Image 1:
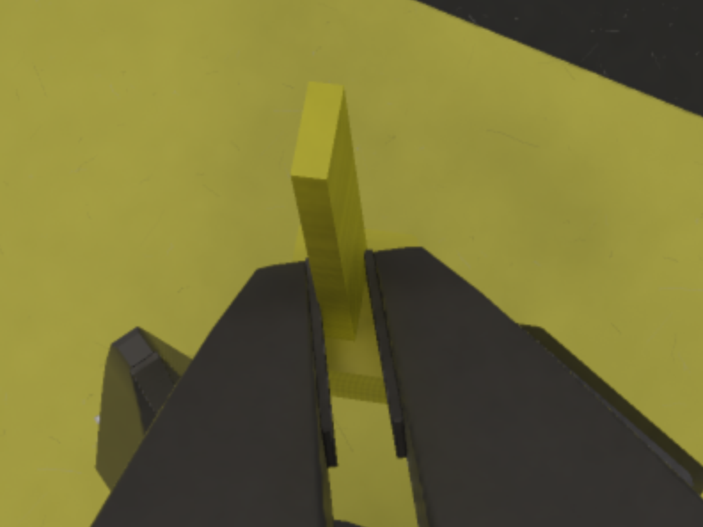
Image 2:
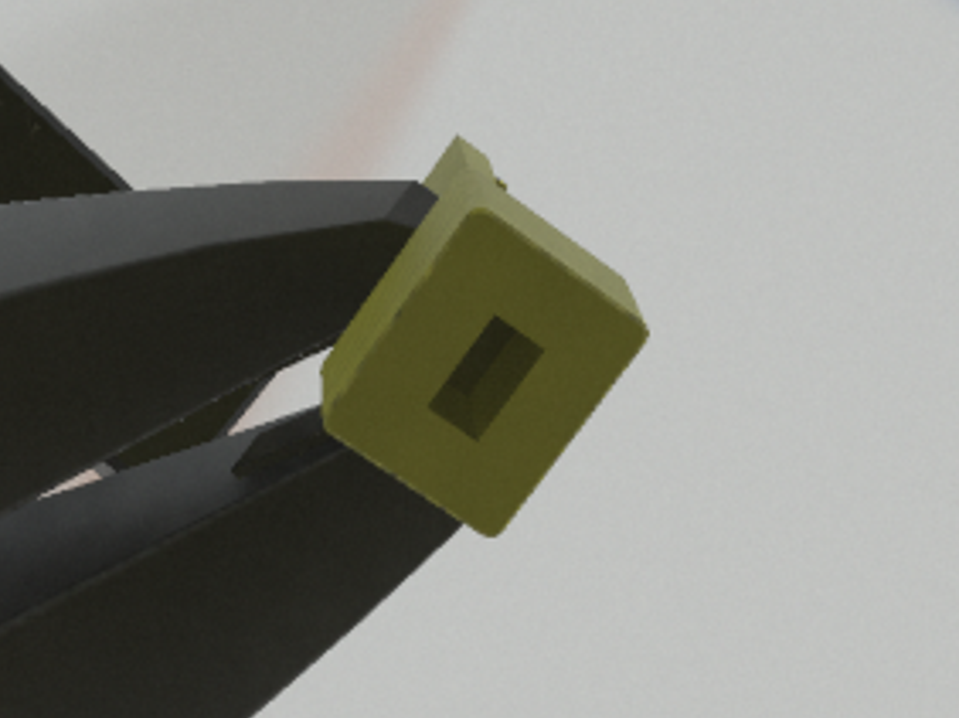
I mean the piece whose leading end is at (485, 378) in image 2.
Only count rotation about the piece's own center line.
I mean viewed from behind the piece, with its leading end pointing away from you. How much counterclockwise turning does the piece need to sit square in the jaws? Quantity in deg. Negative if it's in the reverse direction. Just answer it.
16.6

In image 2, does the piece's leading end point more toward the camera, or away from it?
Toward

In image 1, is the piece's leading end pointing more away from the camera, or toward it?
Away

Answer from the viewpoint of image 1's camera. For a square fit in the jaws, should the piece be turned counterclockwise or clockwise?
Counterclockwise

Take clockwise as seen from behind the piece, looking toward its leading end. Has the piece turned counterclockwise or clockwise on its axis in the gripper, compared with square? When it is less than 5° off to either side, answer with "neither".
Clockwise
